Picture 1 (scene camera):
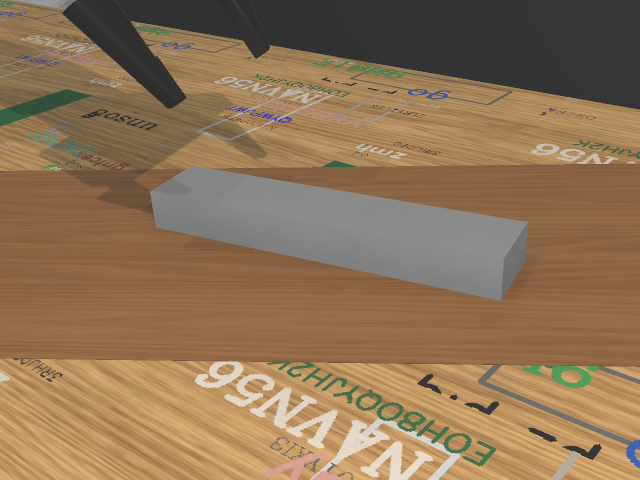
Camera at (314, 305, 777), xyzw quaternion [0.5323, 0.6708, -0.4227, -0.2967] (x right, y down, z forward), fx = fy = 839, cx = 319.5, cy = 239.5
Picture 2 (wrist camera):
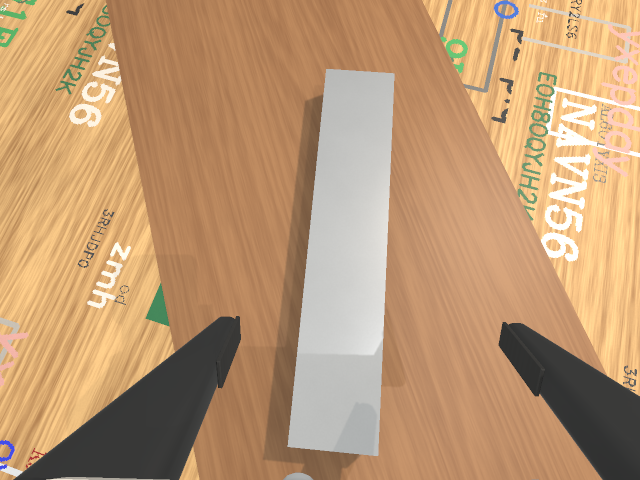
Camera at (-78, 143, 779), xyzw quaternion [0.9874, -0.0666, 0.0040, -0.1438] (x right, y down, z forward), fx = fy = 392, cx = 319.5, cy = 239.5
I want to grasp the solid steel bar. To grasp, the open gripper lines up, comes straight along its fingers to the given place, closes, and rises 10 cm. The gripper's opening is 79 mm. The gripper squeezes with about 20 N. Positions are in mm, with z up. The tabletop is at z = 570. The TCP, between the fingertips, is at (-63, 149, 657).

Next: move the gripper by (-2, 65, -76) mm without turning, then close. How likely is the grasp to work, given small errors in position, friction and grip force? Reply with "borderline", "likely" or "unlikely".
borderline

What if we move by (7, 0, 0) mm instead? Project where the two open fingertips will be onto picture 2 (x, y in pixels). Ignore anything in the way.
(261, 324) and (521, 330)

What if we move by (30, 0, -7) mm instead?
(335, 318) and (580, 323)

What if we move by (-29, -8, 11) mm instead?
(127, 369) and (418, 376)

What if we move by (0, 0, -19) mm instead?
(251, 331) and (477, 336)

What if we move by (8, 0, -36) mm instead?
(278, 331) and (480, 335)
